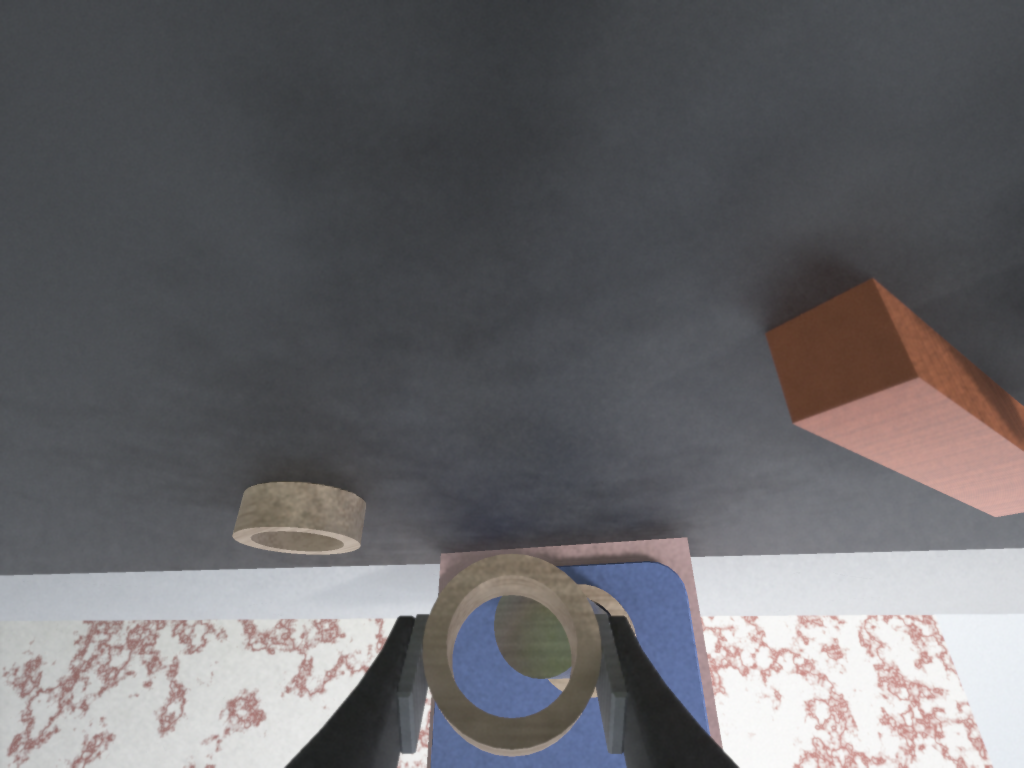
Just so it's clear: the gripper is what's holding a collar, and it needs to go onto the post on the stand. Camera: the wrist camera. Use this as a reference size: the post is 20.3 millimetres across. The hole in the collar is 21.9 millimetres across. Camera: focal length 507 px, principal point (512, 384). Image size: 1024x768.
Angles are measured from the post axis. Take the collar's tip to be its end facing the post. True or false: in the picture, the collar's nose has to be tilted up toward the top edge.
True
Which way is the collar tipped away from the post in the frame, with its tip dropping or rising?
dropping
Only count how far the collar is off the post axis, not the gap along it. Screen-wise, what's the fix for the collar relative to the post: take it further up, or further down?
Take it further up on the screen.
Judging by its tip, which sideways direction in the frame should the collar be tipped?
Right
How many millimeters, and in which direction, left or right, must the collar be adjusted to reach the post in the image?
2.2 mm, right
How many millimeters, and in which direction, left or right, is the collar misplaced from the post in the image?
2.2 mm, left
